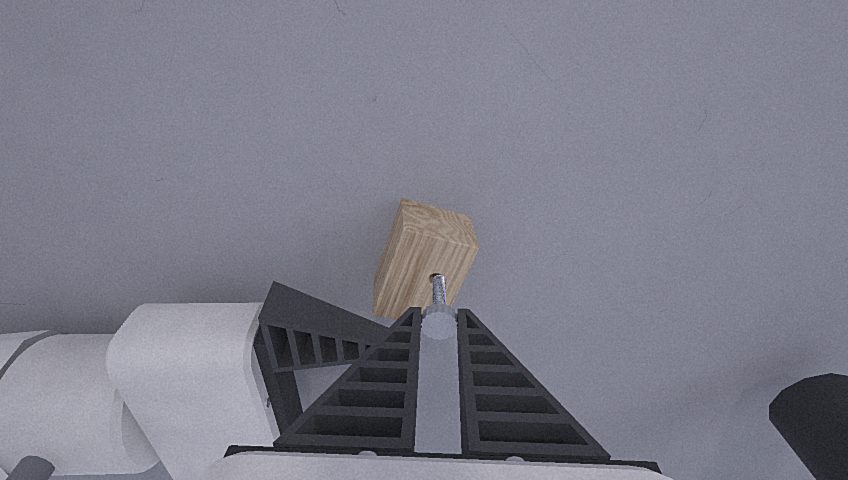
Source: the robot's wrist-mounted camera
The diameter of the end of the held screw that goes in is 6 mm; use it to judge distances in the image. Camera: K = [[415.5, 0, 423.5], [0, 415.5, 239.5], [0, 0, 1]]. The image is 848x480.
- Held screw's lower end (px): (439, 279)
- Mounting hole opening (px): (435, 279)
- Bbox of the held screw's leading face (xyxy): [432, 274, 445, 285]
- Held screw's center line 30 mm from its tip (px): (439, 324)
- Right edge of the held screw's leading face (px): (445, 279)
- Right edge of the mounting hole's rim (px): (442, 278)
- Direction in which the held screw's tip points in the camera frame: [0.03, -0.49, 0.87]
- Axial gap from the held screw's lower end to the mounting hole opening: 5.9 mm
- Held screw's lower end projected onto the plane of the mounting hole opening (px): (438, 272)

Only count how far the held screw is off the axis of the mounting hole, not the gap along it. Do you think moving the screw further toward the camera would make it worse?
Yes

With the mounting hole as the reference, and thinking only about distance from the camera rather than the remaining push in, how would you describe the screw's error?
Closer to the camera than the target

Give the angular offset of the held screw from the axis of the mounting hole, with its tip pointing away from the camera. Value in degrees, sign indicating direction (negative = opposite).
4

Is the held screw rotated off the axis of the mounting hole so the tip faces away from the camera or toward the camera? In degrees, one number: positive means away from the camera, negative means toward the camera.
4
